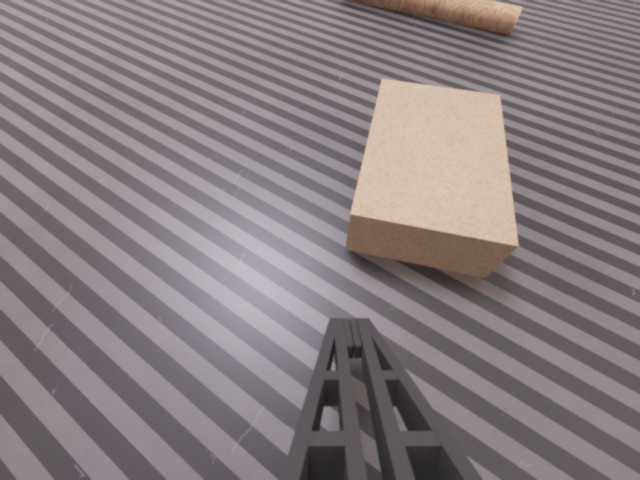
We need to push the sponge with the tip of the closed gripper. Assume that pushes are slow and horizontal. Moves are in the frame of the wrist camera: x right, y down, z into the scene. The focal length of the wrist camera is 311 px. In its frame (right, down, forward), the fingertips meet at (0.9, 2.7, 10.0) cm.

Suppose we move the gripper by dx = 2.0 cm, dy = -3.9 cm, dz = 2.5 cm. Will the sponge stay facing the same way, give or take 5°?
Yes.

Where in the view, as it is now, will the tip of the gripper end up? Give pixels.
(394, 210)

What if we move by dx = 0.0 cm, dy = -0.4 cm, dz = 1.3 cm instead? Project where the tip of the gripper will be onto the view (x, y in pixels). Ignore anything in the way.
(345, 302)

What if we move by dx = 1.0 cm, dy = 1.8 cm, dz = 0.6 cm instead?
(376, 371)

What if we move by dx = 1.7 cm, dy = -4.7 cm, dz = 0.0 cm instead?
(402, 178)

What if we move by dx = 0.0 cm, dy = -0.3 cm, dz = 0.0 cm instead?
(349, 315)
